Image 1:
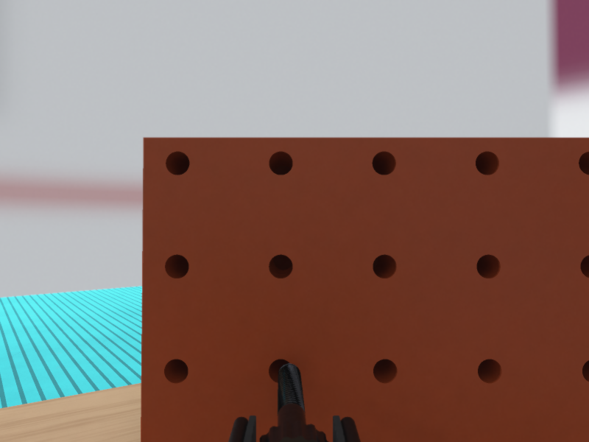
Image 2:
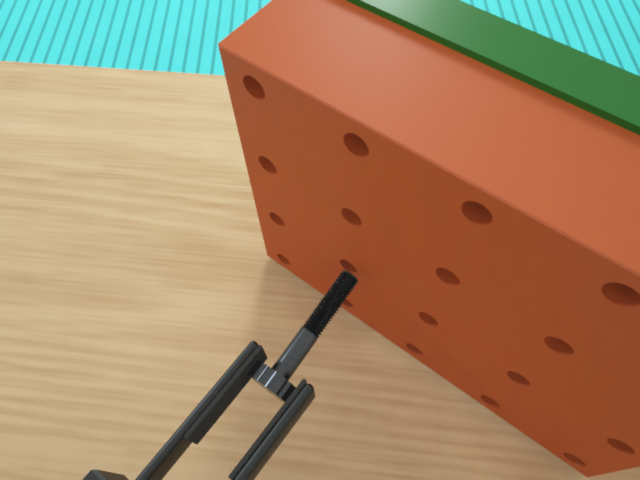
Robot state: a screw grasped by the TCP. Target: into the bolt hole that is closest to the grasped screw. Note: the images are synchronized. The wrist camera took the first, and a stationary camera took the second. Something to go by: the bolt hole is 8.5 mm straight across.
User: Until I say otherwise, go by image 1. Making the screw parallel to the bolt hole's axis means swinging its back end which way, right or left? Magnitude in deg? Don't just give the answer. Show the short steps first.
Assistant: Leading end at (289, 374)
30 mm back along its center line: (291, 420)
If it were straight, that would be at (287, 412)
The difference has a component of 4.4 px right
At about 3.66 px/mm, that's 4.4 / 3.66 = 1.2 mm
Its back end leans asin(1.2 / 30) = 2° that way, so its leading end points left
So: Left, 2 degrees
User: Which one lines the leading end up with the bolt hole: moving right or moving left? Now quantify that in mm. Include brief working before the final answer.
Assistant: Leading end at (289, 374), bolt hole at (280, 371)
Gap along the axis ≈ 2.9 mm
Pushed straight in, it lands at (289, 371)
Its miss has a component of 8.7 px right
Scale that way ≈ 2.83 px/mm
Offset = 8.7 / 2.83 = 3.1 mm
So: Left, 3.1 mm
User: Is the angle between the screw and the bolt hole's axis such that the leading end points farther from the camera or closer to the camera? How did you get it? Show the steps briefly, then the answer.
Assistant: If it were straight, the screw would be seen about 19° from end-on
It's seen about 24° from end-on
Its back end leans 24 - 19 = 5° farther from the camera, so its leading end points closer to the camera
So: Closer
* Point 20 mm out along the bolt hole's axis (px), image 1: (278, 393)
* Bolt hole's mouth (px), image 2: (348, 266)
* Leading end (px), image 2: (350, 276)
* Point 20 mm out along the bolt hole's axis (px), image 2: (317, 304)
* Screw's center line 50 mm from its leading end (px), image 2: (273, 383)
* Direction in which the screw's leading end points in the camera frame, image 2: [0.58, -0.75, 0.32]
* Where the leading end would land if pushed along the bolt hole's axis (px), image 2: (354, 270)
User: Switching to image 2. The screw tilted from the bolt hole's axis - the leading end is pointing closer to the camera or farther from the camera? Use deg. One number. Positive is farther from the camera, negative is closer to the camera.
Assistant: -4
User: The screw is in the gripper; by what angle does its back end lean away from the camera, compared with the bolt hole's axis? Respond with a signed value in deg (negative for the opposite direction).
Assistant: 4
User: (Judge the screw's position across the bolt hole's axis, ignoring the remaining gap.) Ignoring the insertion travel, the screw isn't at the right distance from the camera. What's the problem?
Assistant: It's too close to the camera.
